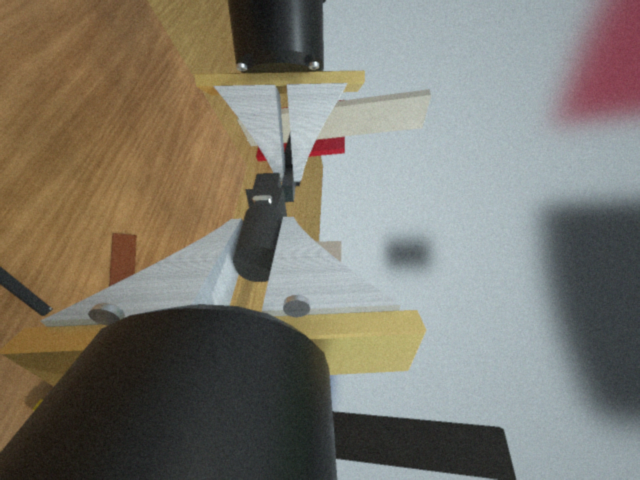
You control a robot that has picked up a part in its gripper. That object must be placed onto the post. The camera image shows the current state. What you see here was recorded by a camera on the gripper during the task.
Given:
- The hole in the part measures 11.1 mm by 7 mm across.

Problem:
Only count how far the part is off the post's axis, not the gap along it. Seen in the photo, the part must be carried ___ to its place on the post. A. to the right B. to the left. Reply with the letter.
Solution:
A
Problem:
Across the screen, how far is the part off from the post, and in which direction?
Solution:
10 mm to the left
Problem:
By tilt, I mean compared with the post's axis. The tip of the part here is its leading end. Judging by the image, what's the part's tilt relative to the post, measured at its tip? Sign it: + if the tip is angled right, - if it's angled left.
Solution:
-4°
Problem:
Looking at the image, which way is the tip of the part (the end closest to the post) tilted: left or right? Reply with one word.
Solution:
left
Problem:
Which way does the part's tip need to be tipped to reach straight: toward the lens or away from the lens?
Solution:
Away from the lens, by 4°.
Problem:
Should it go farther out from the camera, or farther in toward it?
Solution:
Farther out from the camera, 3 mm.
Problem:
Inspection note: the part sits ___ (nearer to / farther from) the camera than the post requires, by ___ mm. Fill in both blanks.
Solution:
Nearer to, 3 mm
